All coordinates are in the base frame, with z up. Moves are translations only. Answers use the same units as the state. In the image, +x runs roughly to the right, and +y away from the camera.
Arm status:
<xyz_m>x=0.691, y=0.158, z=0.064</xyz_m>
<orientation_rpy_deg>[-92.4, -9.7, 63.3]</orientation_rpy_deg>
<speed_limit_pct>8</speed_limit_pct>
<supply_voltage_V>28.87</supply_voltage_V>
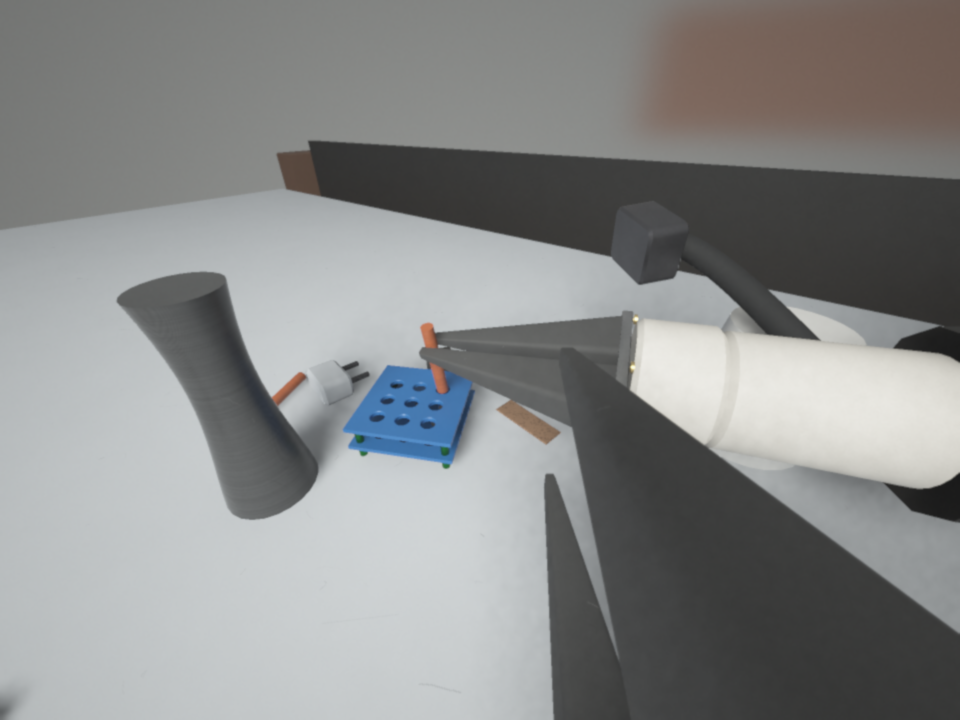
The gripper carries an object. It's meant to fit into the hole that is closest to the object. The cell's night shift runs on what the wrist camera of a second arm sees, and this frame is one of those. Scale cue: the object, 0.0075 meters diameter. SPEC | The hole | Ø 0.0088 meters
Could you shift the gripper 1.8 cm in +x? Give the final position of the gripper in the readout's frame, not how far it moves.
x=0.709, y=0.158, z=0.064
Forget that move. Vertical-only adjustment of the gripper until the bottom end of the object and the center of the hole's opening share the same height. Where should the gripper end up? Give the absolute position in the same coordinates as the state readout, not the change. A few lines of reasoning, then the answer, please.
Now at x=0.691, y=0.158, z=0.064
Move by x=0.000, y=0.000, z=-0.002
x: 0.691 + 0.000 = 0.691
y: 0.158 + 0.000 = 0.158
z: 0.064 - 0.002 = 0.062
=> x=0.691, y=0.158, z=0.062
